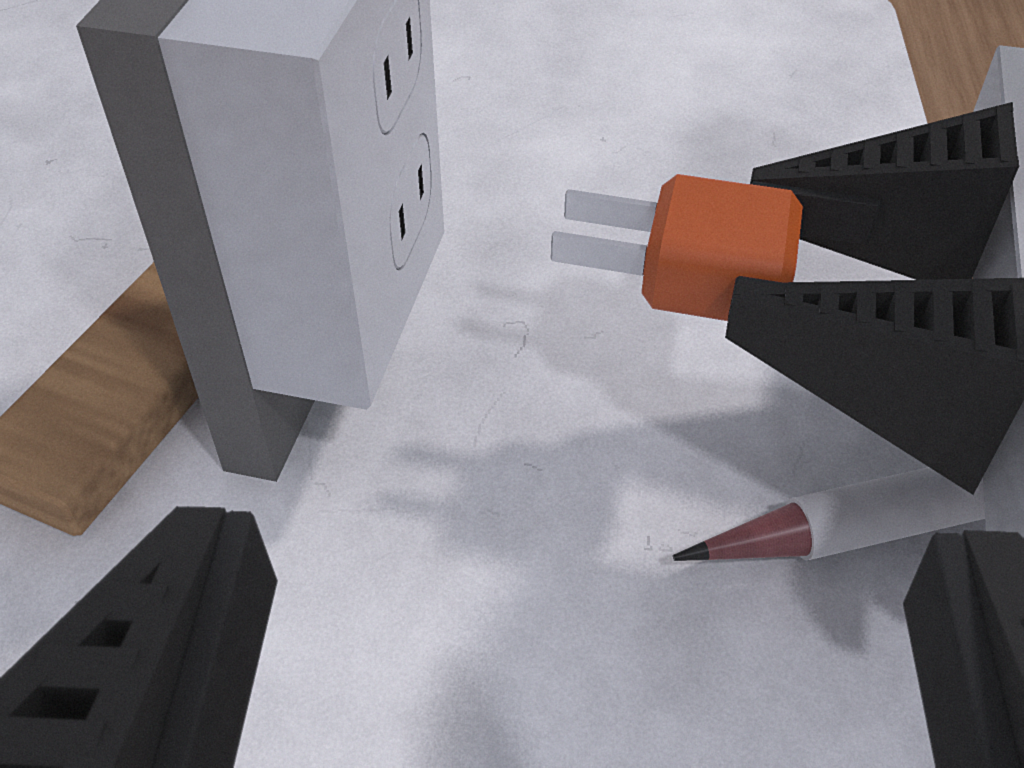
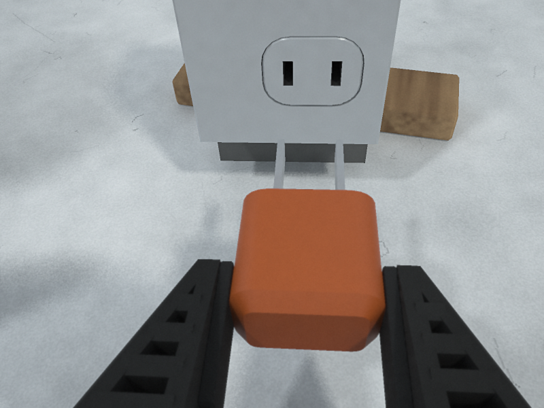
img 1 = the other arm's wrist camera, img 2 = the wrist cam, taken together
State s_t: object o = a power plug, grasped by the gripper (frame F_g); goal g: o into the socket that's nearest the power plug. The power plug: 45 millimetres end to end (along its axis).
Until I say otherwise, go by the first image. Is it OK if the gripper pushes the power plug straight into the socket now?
Yes. It's lined up and straight, so slide it straight in.
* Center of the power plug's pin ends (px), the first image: [558, 224]
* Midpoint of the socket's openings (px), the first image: [411, 201]
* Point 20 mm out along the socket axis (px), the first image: [510, 216]
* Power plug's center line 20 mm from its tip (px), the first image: [661, 240]
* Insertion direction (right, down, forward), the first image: [-0.97, -0.17, 0.16]
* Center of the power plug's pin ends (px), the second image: [309, 149]
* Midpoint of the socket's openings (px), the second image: [312, 73]
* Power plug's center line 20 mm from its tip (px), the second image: [308, 217]
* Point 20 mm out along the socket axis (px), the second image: [311, 122]
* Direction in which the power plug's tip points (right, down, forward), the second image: [0.07, -0.75, 0.66]
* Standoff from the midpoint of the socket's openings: 29.5 mm
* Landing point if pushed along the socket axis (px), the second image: [311, 73]
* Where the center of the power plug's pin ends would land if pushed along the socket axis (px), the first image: [411, 202]
